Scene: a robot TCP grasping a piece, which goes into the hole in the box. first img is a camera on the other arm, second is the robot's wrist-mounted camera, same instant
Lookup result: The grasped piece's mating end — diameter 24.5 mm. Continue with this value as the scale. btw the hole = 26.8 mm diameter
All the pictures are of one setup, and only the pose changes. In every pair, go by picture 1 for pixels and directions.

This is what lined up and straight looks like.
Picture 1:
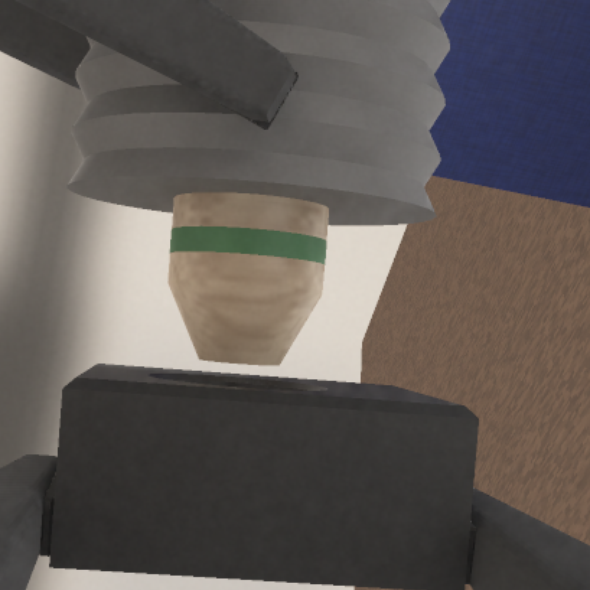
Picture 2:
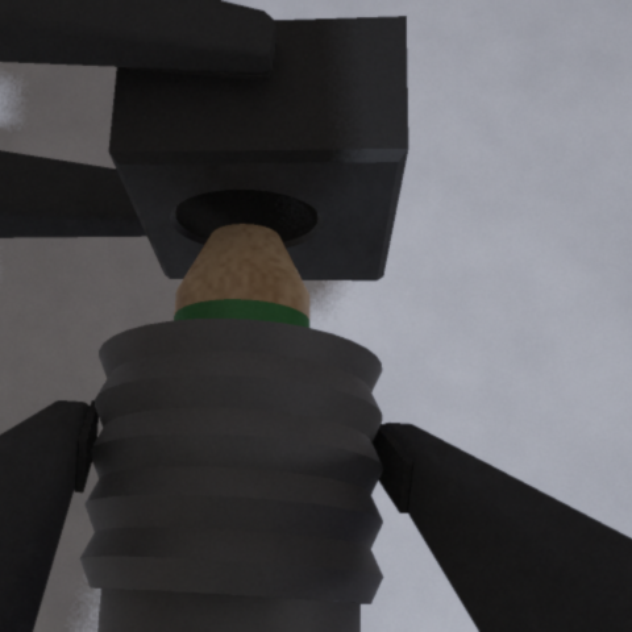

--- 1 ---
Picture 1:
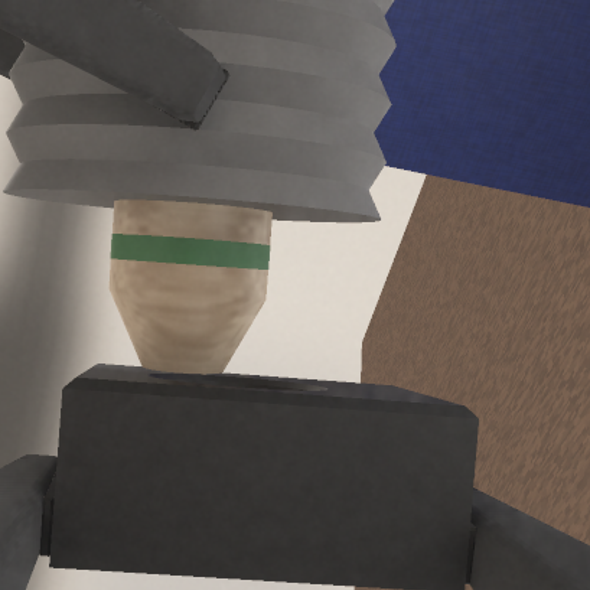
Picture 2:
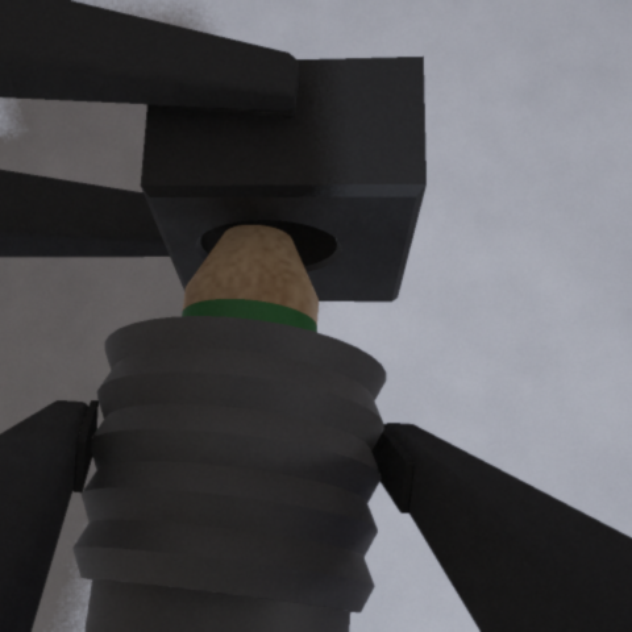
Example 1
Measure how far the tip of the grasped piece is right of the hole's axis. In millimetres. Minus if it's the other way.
-8.8
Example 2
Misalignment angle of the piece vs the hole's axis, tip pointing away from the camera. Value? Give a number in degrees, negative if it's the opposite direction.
4
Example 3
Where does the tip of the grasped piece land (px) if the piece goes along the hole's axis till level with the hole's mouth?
[181, 377]
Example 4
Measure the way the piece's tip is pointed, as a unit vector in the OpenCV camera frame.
[-0.07, 0.99, 0.08]
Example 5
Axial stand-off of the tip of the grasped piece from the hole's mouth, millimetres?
1.5 mm

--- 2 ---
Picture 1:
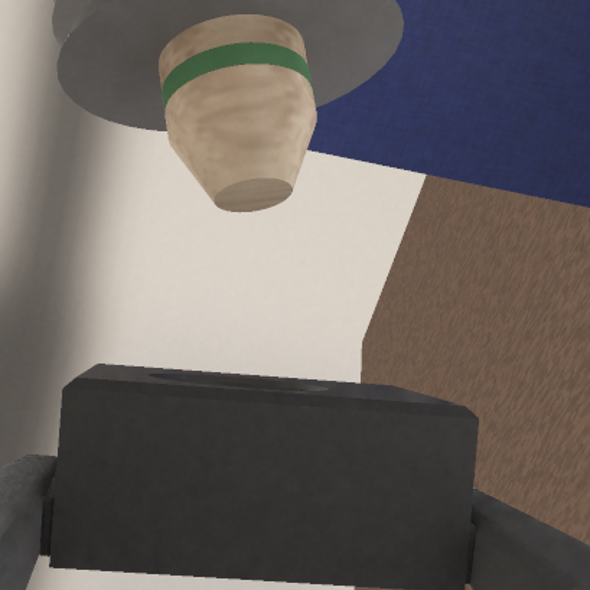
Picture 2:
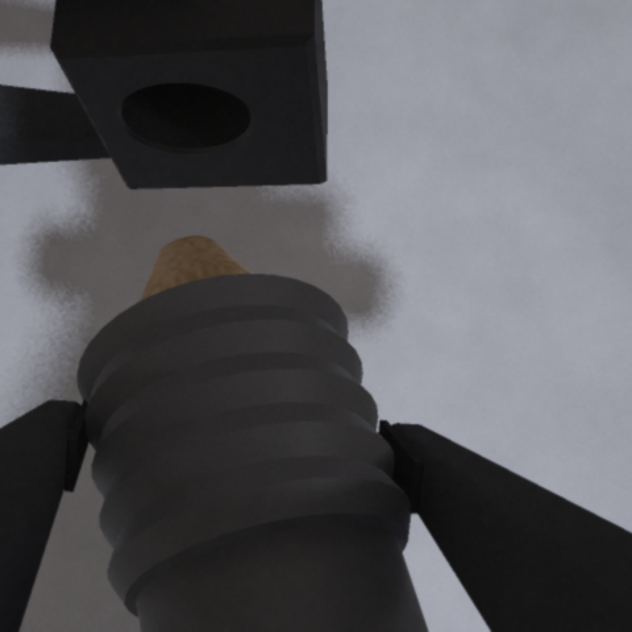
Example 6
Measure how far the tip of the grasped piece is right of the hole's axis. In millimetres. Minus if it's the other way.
0.2
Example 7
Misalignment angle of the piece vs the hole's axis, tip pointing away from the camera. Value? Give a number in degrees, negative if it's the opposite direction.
-17
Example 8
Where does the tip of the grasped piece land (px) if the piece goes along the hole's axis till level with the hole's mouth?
[238, 380]
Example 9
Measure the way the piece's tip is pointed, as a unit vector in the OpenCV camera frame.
[0.14, 0.95, -0.26]
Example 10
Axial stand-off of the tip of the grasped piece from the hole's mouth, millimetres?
29.8 mm

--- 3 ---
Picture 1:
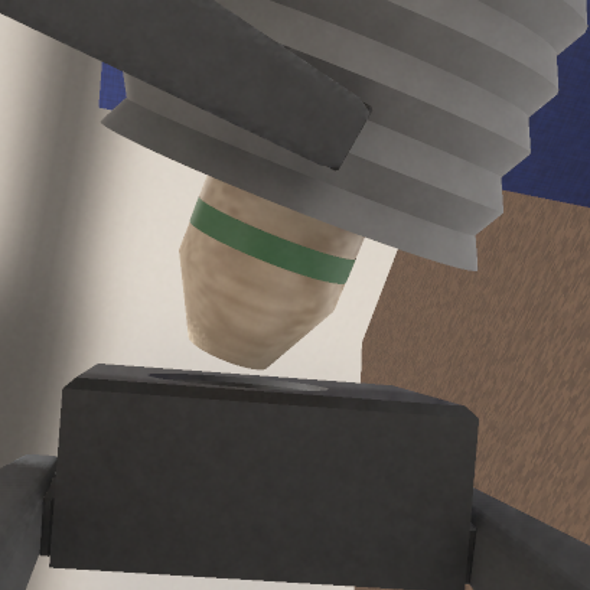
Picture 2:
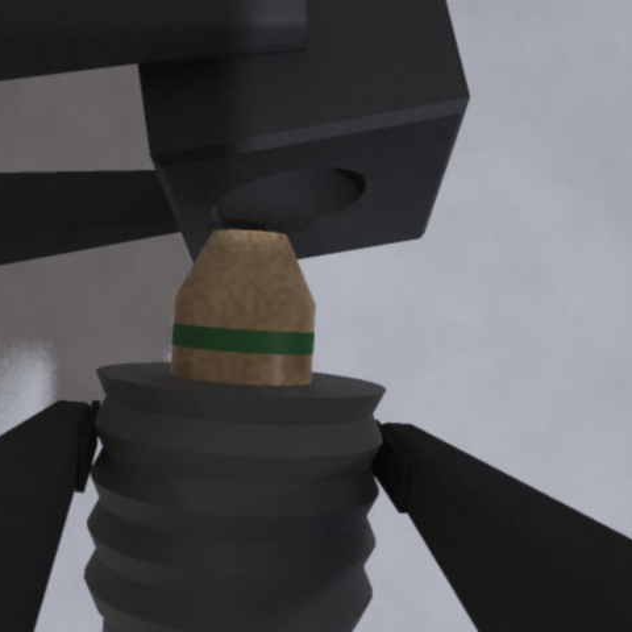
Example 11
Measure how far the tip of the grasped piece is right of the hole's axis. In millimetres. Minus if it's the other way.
-1.8
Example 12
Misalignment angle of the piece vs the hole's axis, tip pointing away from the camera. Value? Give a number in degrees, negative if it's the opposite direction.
13
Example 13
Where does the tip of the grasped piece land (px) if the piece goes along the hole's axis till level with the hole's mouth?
[225, 383]
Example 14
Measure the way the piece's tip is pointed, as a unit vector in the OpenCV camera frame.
[-0.36, 0.90, 0.23]
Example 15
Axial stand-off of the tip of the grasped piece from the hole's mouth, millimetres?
4.9 mm

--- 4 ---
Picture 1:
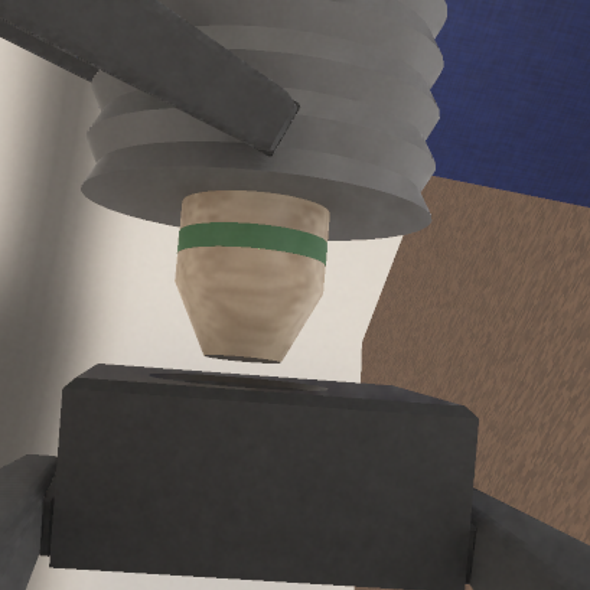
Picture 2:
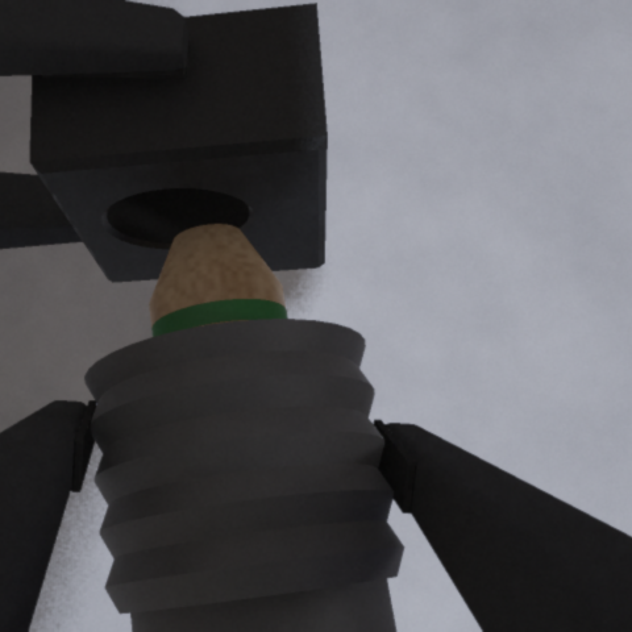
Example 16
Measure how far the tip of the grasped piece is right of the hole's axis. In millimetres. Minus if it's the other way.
0.5
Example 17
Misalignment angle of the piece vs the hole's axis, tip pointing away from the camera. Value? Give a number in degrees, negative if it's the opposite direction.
-6
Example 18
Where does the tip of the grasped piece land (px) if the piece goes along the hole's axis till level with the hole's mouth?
[240, 380]
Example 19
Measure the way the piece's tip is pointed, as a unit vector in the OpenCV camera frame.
[-0.09, 0.99, -0.08]
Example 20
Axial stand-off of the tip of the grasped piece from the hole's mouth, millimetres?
3.4 mm

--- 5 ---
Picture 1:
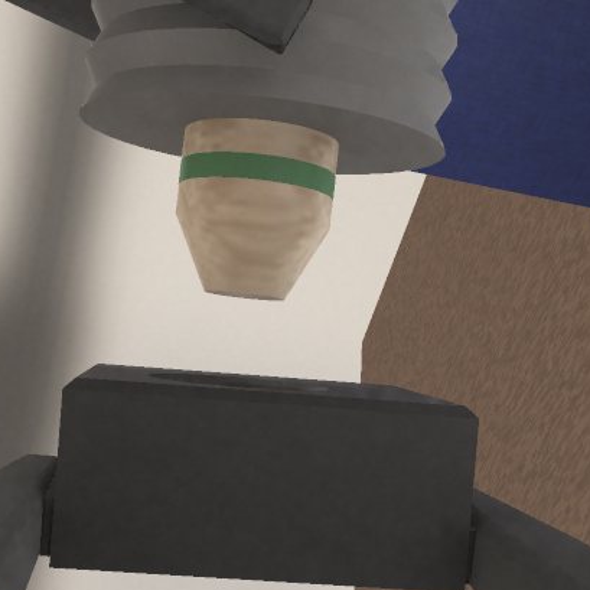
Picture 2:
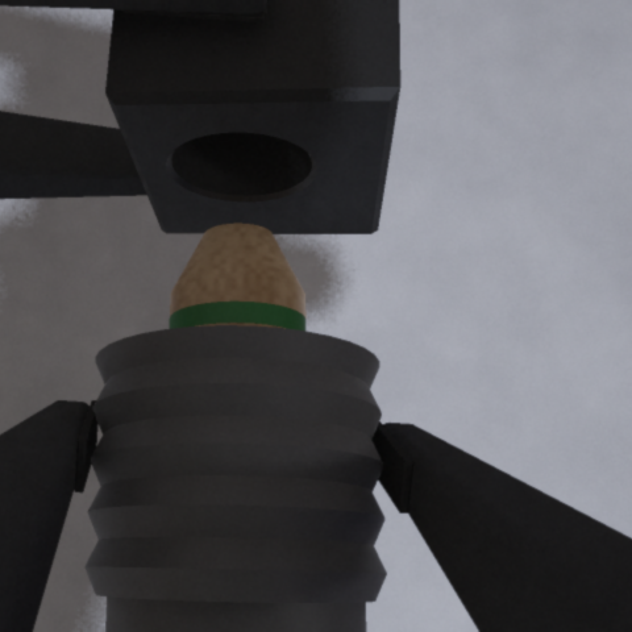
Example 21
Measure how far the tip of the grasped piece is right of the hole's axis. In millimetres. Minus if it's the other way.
0.0
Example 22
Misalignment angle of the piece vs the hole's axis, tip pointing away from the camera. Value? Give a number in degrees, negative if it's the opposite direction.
-2
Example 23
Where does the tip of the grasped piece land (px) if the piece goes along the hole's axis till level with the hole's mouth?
[237, 381]
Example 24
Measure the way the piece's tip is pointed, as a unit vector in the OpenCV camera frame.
[-0.11, 0.99, -0.01]
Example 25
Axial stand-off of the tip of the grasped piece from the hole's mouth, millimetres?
13.7 mm
